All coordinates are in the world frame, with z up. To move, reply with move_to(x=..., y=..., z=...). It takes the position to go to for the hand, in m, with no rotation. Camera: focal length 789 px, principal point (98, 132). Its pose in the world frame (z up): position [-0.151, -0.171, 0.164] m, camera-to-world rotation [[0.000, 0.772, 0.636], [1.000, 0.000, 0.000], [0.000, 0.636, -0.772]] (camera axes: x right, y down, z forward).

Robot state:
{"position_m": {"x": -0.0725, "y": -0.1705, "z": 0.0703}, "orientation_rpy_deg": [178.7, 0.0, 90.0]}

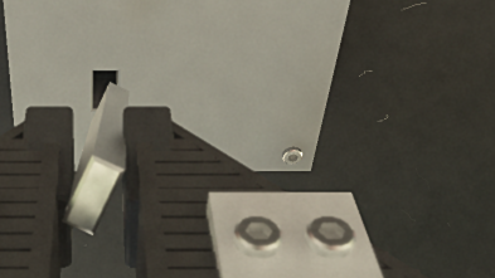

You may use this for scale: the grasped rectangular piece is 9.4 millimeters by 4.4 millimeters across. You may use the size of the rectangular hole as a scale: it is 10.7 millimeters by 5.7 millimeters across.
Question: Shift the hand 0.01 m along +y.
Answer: move_to(x=-0.0725, y=-0.1605, z=0.0703)

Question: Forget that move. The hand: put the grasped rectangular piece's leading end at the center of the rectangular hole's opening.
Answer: move_to(x=-0.0671, y=-0.1714, z=0.0576)
